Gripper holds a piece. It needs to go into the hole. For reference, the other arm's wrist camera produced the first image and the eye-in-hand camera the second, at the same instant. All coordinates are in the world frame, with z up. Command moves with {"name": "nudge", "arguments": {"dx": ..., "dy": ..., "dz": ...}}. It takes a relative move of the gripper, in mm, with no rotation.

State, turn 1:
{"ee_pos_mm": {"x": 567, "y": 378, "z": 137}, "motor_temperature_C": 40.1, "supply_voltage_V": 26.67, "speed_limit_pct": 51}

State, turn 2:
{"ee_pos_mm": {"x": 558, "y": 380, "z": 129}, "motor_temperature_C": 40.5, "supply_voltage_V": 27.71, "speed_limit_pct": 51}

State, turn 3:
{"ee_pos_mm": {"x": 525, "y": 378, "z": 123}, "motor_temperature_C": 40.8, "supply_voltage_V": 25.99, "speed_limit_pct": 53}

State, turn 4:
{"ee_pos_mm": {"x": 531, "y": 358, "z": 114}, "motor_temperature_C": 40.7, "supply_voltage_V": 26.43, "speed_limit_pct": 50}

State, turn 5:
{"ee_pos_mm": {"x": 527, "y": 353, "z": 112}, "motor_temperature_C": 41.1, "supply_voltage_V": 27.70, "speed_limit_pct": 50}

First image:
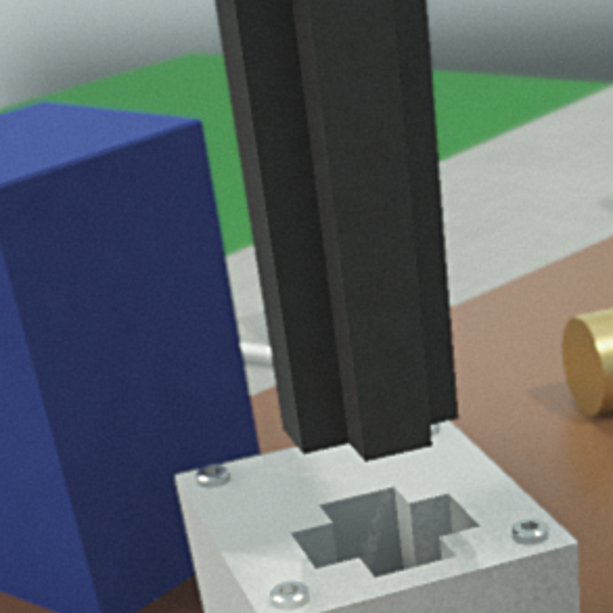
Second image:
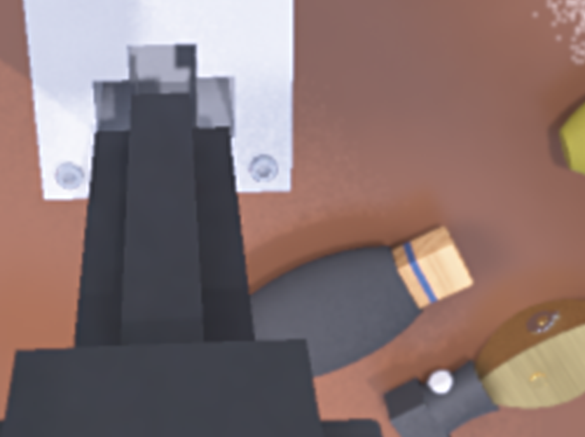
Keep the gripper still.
{"name": "nudge", "arguments": {"dx": 0, "dy": 0, "dz": 0}}
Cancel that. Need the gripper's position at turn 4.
{"x": 531, "y": 358, "z": 114}
